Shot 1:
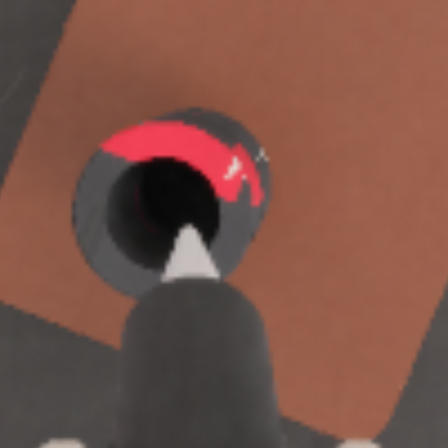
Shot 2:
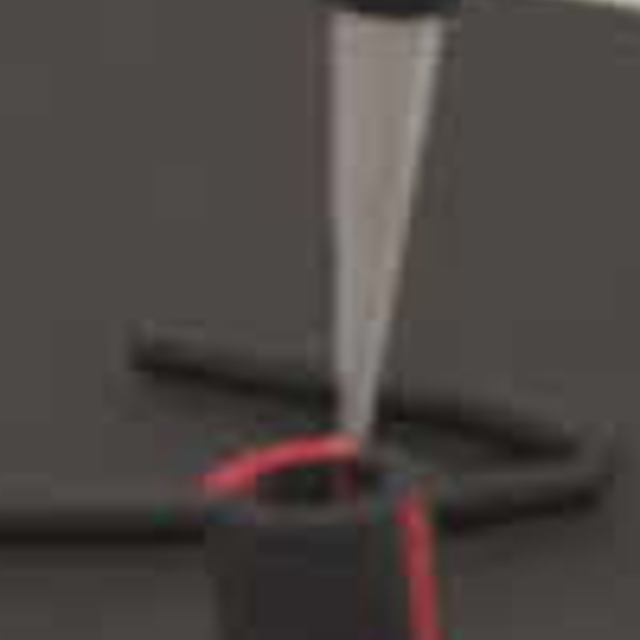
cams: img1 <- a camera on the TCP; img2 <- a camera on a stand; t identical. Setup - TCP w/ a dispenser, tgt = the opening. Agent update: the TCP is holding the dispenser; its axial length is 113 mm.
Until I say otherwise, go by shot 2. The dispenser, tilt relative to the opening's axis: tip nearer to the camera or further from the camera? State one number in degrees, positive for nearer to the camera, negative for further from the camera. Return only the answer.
-3

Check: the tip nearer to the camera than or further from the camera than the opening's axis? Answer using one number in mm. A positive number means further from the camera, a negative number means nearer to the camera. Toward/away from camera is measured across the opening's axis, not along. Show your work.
Tip at [353, 441], opening at [315, 481]
Gap along the axis ≈ 3.3 mm
Pushed straight in, it lands at [356, 474]
Its miss has a component of 3.0 px further from the camera
Scale that way ≈ 3.74 px/mm
Offset = 3.0 / 3.74 = 0.8 mm
=> 0.8

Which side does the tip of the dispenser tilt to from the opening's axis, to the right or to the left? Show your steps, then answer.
Tip at [353, 441]
30 mm back along its center line: [376, 145]
If it were straight, that would be at [321, 142]
The difference has a component of 54.6 px to the right
At about 10.72 px/mm, that's 54.6 / 10.72 = 5.1 mm
Its tail end leans asin(5.1 / 30) = 10° that way, so its tip points to the left
=> Left
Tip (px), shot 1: [188, 235]
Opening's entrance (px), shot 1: [163, 213]
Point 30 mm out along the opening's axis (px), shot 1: [138, 236]
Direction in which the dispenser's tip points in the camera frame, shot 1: [-0.09, -0.24, 0.97]
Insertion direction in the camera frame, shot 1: [0.00, -0.09, 1.00]
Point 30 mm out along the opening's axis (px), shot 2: [283, 182]
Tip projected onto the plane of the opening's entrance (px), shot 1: [190, 232]

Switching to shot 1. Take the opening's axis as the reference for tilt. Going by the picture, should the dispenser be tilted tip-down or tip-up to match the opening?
tip-down

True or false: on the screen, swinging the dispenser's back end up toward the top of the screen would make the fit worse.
False
